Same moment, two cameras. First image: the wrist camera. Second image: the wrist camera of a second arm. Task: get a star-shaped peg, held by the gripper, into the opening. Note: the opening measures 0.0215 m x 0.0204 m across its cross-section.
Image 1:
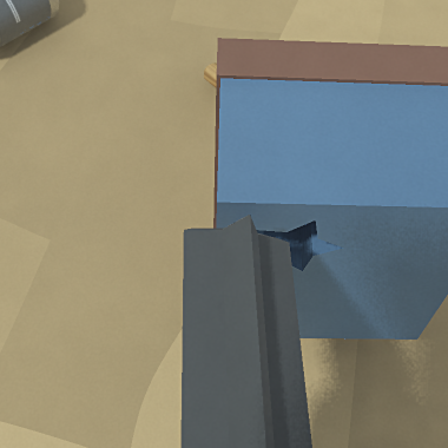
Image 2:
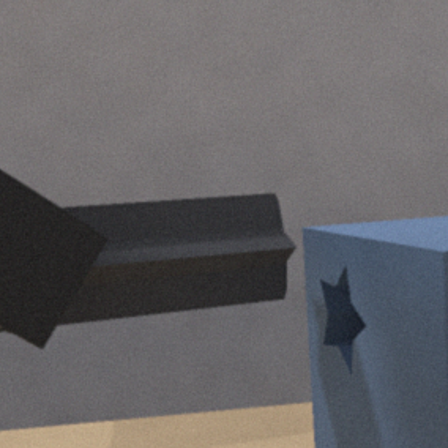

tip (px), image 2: [276, 245]
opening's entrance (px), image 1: [292, 247]
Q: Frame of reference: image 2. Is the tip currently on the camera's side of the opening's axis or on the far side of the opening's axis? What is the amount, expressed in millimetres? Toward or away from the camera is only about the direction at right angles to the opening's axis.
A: far side, 11.4 mm
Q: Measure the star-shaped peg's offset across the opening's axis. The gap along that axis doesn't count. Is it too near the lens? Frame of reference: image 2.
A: No
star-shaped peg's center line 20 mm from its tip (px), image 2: [180, 254]
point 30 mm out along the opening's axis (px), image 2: [191, 335]
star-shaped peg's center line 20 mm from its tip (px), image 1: [237, 342]
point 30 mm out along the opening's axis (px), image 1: [301, 387]
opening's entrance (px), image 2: [341, 318]
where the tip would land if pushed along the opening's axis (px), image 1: [232, 210]
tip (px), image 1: [232, 241]
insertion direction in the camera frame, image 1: [-0.01, -0.78, 0.63]
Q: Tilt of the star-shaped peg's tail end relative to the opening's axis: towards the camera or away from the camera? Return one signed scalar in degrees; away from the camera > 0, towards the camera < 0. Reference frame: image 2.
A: -3
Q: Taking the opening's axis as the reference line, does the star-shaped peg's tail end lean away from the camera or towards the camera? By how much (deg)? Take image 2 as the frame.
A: towards, 3 degrees
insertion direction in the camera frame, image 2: [0.87, -0.15, 0.47]
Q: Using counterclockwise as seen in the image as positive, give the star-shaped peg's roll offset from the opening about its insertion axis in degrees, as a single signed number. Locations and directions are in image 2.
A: 3
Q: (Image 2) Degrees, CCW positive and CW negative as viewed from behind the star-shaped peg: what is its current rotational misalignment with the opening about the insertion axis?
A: 3°
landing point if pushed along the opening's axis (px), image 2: [309, 243]
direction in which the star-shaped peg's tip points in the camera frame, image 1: [-0.06, -0.78, 0.63]
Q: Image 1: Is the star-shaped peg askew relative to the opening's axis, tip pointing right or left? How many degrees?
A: left, 3 degrees
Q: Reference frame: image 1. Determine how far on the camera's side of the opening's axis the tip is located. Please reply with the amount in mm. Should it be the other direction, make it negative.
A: 14.5
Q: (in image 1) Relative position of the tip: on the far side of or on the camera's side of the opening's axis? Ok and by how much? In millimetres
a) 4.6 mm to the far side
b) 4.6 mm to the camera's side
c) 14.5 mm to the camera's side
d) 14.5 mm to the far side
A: c
